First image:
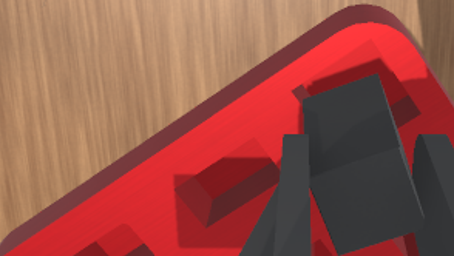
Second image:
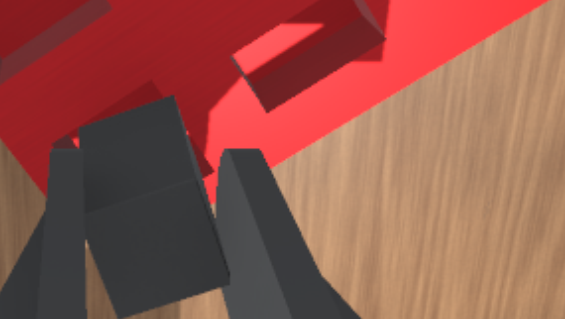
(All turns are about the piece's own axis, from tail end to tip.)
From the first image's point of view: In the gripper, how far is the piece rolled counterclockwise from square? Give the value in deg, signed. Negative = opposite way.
20.3
